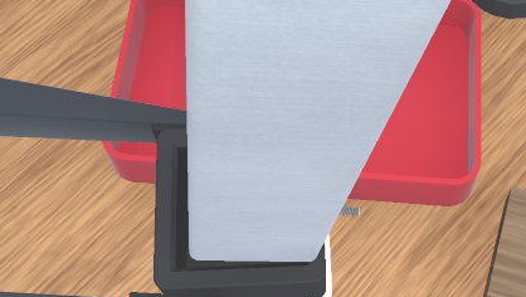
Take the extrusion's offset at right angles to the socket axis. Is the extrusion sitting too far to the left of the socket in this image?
No
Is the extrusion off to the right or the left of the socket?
It's off to the right.
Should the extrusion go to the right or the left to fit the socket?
It should go to the left.
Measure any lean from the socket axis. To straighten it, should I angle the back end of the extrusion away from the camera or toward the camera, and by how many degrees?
Away from the camera, 2.5 degrees
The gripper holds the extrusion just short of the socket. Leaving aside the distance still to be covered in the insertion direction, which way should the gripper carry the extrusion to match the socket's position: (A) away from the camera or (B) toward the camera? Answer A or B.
A
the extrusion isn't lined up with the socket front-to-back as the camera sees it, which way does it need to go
back, away from the camera
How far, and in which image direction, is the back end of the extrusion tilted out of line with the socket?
7.3° to the right
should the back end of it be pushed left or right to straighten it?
left
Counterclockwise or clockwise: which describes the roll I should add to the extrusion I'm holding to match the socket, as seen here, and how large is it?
Counterclockwise, 1.7°.
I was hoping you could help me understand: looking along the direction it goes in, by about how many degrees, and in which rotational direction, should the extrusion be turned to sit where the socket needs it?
1.7° counterclockwise
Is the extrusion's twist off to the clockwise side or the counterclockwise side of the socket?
clockwise
